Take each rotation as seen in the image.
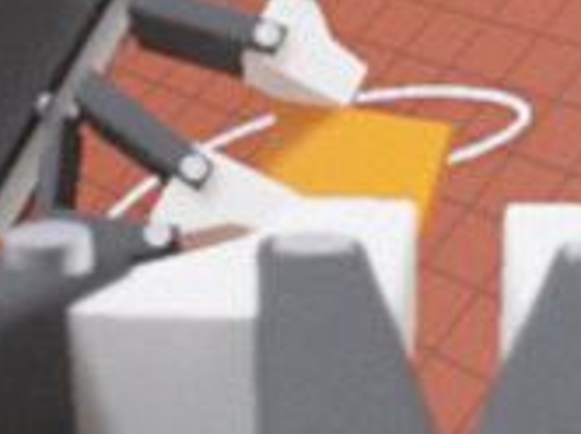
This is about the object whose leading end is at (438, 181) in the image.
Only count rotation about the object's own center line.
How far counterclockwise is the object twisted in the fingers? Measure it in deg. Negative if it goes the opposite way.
13
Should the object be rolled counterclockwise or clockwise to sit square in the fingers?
Clockwise
